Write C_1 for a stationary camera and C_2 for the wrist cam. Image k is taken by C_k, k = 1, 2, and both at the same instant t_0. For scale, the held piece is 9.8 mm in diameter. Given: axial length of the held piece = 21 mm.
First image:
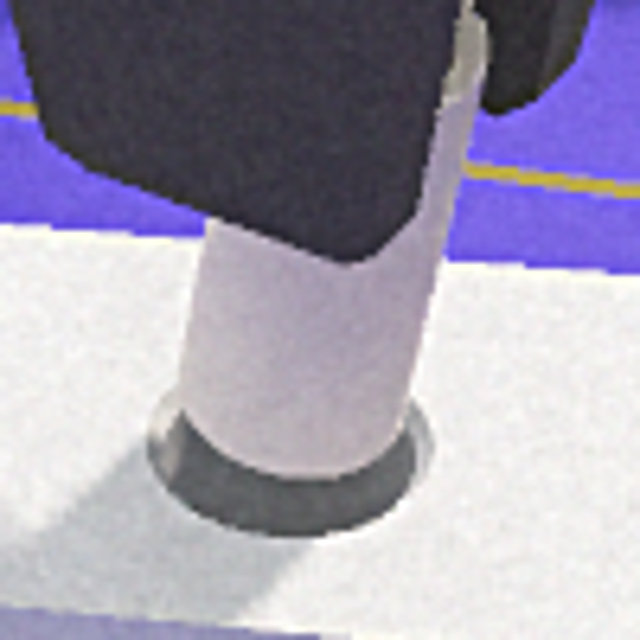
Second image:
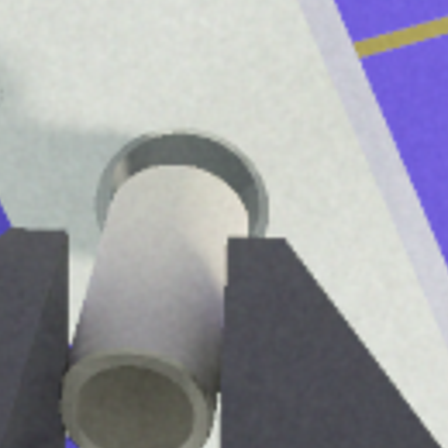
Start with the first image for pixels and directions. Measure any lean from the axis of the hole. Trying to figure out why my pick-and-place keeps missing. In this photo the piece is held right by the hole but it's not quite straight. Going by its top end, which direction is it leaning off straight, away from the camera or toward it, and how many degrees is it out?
Toward the camera, 7°
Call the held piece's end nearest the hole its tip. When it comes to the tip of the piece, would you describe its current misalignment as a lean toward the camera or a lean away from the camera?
Away
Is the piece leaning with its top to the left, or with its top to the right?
Top to the right
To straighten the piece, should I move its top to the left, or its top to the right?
Top to the left
